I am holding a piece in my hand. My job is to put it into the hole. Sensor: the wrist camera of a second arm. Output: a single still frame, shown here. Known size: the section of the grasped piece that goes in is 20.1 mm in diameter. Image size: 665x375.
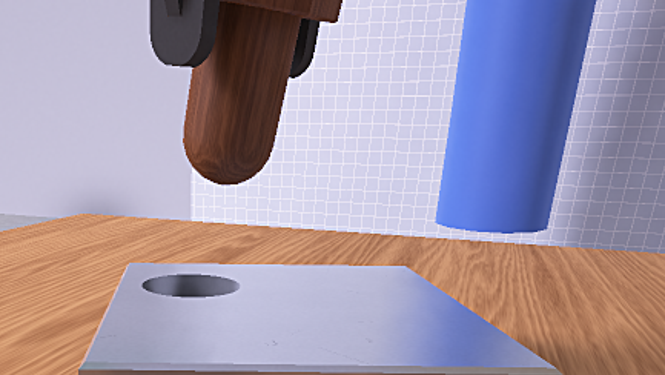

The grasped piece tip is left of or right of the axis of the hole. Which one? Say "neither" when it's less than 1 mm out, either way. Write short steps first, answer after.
Bottom at x=220, y=182, hole at x=191, y=285
Gap along the axis ≈ 24.4 mm
Pushed straight in, it lands at x=217, y=288
Its miss has a component of 26.2 px right
Scale that way ≈ 4.11 px/mm
Offset = 26.2 / 4.11 = 6.4 mm
Final answer: Right

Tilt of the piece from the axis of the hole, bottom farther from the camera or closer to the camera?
Farther

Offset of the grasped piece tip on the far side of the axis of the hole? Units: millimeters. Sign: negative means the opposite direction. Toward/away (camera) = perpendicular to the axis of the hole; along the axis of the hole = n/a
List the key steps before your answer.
Bottom at x=220, y=182, hole at x=191, y=285
Gap along the axis ≈ 24.4 mm
Pushed straight in, it lands at x=217, y=288
Its miss has a component of 3.1 px closer to the camera
Scale that way ≈ 0.96 px/mm
Offset = 3.1 / 0.96 = 3.2 mm
Final answer: -3.2

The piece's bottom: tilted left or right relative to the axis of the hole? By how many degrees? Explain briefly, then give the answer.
Bottom at x=220, y=182
30 mm back along its center line: x=247, y=33
If it were straight, that would be at x=224, y=32
The difference has a component of 22.5 px right
At about 4.84 px/mm, that's 22.5 / 4.84 = 4.6 mm
Its top leans asin(4.6 / 30) = 9° that way, so its bottom points left
Final answer: Left, 9°

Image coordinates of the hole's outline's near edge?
x=189, y=297

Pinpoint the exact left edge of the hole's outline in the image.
x=142, y=284

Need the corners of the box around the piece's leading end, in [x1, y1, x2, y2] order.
[211, 180, 228, 185]
